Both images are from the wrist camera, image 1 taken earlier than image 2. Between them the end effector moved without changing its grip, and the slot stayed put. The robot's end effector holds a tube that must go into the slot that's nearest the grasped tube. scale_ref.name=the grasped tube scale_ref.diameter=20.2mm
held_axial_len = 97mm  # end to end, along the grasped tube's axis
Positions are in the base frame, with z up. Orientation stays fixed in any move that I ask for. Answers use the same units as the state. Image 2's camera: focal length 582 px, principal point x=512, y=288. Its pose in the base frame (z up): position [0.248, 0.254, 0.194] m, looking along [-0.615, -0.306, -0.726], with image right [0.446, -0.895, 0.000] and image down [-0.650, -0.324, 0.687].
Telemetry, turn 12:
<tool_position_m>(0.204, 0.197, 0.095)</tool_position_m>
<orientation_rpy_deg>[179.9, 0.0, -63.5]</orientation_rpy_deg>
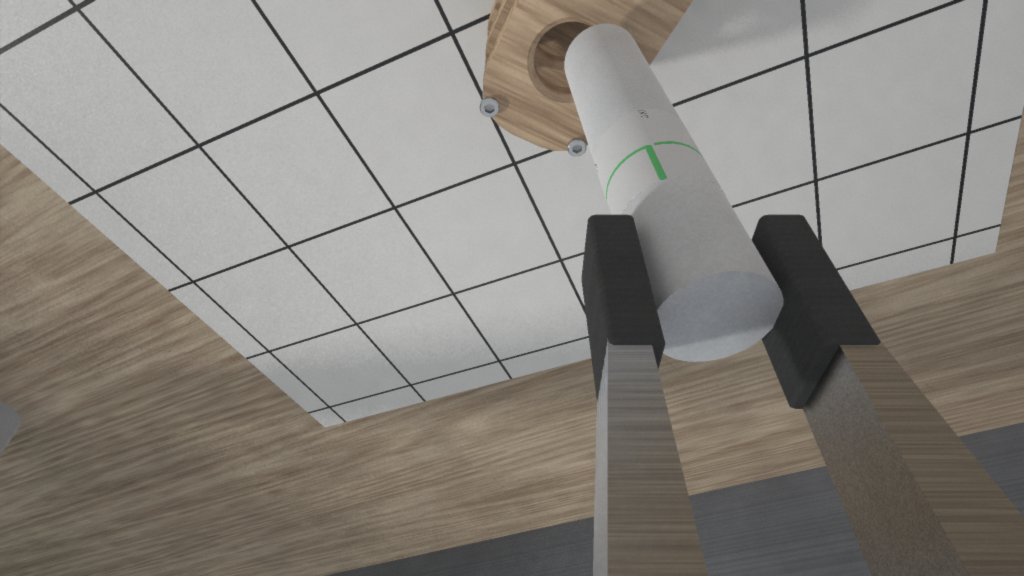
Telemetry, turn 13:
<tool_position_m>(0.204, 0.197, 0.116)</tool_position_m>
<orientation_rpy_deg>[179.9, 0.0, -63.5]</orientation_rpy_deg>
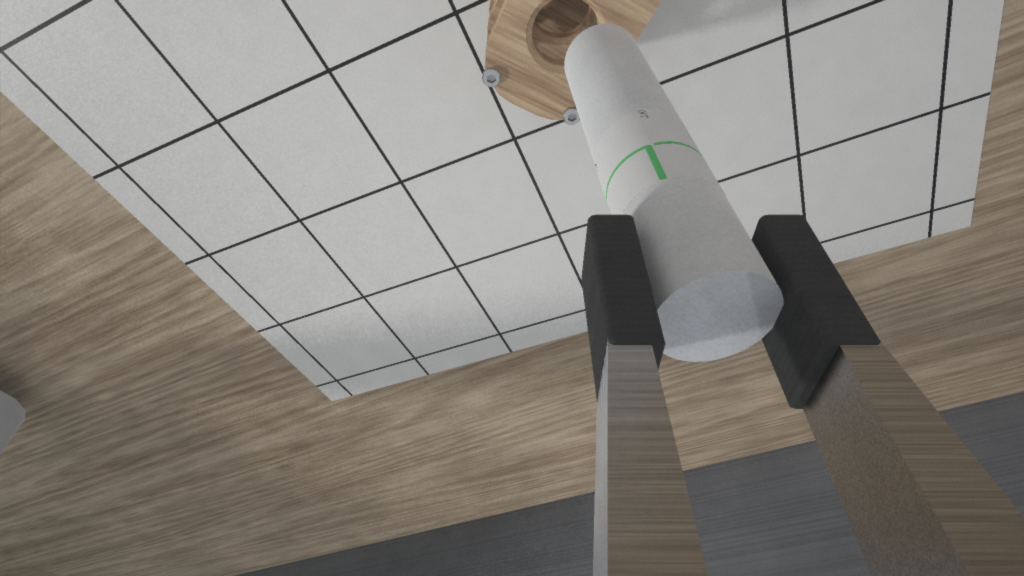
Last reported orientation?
[179.9, 0.0, -63.5]
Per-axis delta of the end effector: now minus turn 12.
(0.000, 0.000, 0.021)
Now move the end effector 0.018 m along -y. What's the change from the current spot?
(0.000, -0.018, 0.000)
